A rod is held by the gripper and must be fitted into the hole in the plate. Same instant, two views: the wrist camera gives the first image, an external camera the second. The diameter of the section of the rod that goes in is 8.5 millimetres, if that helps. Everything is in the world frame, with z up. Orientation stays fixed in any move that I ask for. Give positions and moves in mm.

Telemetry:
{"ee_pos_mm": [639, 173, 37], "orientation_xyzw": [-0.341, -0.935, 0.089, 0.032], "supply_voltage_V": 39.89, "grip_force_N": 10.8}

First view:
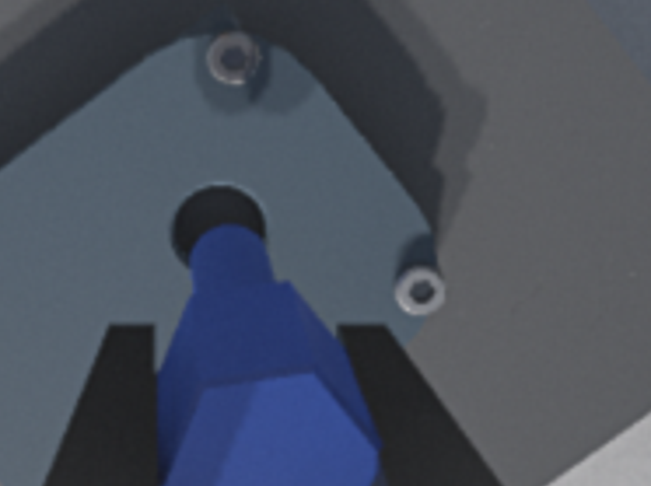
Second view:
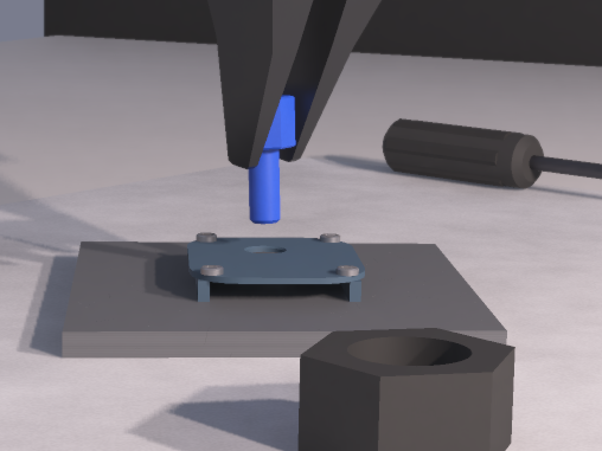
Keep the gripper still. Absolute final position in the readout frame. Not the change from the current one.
[639, 173, 37]
